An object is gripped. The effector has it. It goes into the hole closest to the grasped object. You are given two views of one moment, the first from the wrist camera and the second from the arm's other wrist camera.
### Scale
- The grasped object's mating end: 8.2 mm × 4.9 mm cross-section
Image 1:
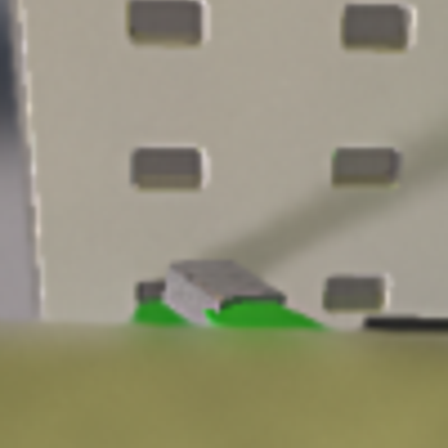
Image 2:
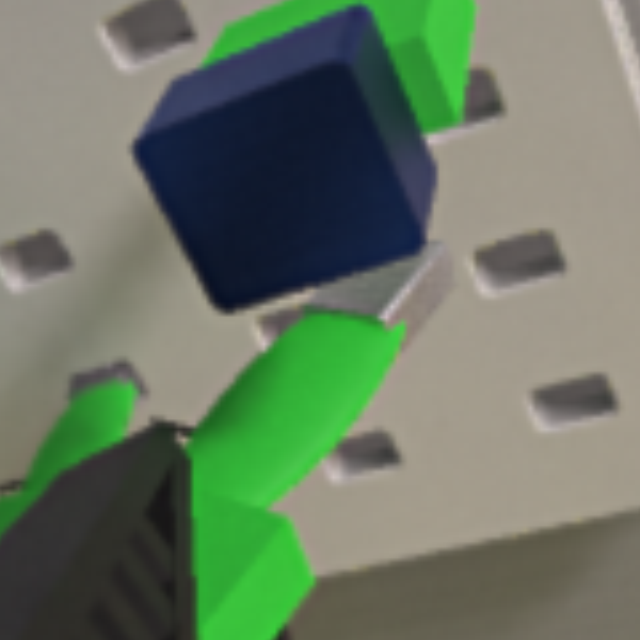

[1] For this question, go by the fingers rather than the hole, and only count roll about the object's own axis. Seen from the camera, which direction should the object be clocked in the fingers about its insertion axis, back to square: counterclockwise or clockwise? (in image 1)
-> counterclockwise
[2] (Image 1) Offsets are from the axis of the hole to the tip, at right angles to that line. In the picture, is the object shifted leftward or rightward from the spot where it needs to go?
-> It's shifted rightward.
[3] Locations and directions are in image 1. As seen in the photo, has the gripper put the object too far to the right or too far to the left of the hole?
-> It has put it too far to the right.
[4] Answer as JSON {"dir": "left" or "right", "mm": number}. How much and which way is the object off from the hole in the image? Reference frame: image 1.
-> {"dir": "right", "mm": 1.4}
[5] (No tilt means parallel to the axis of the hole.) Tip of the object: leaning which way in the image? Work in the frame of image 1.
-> Left
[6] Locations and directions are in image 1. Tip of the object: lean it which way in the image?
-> Right
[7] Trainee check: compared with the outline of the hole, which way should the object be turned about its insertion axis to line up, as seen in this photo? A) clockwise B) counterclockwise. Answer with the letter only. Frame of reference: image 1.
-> B
